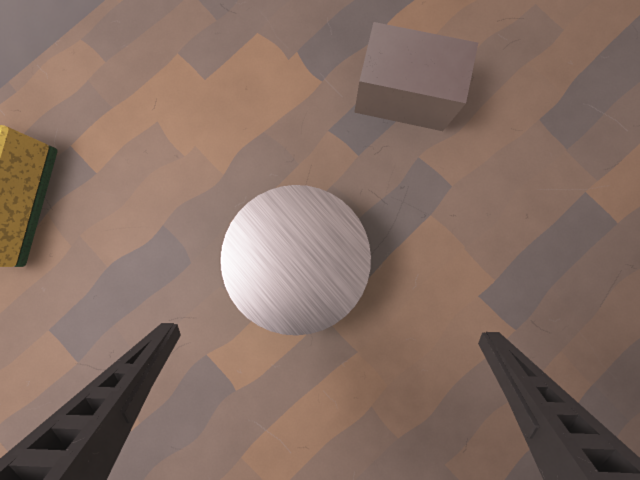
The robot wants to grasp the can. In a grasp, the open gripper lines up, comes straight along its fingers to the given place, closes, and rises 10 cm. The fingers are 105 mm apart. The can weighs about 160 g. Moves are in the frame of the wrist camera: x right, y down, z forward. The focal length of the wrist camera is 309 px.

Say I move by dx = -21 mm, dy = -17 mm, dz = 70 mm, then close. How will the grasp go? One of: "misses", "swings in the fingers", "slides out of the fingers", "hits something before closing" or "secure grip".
secure grip

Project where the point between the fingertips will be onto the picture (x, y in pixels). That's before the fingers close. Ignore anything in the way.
(287, 267)

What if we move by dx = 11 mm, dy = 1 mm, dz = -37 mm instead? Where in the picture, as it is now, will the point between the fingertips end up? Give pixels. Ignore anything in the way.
(381, 388)

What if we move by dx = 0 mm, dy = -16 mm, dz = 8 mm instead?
(326, 285)

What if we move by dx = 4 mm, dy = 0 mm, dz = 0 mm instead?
(340, 333)

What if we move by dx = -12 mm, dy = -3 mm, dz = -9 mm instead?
(291, 331)

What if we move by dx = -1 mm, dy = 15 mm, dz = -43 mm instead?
(325, 468)

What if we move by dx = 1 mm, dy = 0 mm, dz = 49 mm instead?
(327, 304)

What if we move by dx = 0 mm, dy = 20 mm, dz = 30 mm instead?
(325, 357)
